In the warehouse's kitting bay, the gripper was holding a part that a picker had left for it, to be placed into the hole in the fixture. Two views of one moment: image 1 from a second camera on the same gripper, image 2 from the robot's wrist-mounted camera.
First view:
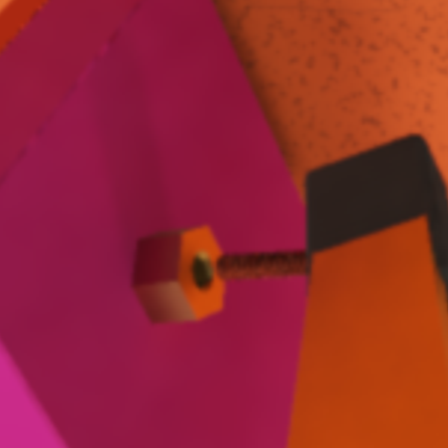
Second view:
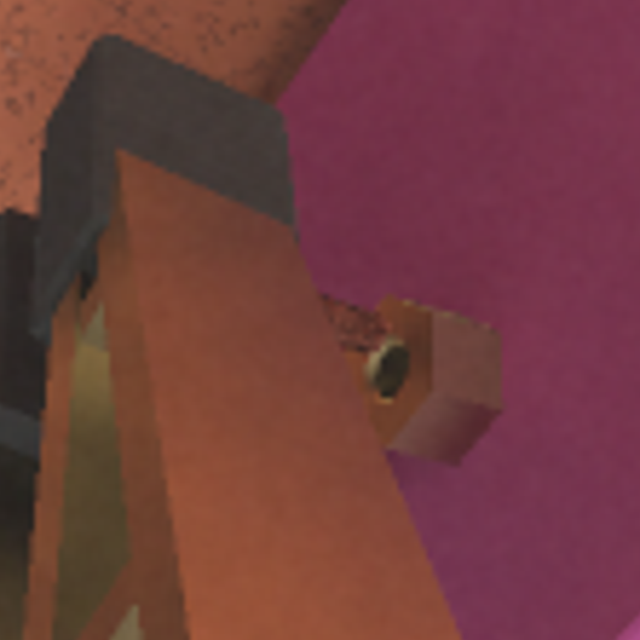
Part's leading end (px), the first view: x=220, y=267
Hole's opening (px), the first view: x=202, y=271
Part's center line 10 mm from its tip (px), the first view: x=300, y=262
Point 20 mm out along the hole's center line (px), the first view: x=366, y=253
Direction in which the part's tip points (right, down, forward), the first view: [-0.89, 0.12, 0.43]
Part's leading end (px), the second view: x=374, y=334
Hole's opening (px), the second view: x=386, y=370
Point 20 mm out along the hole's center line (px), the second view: x=141, y=301
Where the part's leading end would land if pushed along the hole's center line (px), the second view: x=387, y=337
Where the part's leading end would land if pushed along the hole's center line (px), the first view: x=212, y=268

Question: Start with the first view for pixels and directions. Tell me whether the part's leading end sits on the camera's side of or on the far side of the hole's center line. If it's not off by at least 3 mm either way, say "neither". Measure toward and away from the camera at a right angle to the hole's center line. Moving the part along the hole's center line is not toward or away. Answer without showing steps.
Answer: neither

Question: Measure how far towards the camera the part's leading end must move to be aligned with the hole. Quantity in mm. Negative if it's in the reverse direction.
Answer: +2

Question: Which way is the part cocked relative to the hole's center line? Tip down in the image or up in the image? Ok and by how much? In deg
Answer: 2.4° up

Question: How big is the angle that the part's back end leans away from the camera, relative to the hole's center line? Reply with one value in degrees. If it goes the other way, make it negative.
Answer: +1.0

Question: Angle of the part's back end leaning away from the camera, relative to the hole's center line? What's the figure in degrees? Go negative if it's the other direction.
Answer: +1.0

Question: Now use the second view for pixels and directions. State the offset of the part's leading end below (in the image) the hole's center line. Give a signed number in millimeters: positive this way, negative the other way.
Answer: -2

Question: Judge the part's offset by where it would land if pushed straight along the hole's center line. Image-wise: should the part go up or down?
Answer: Down
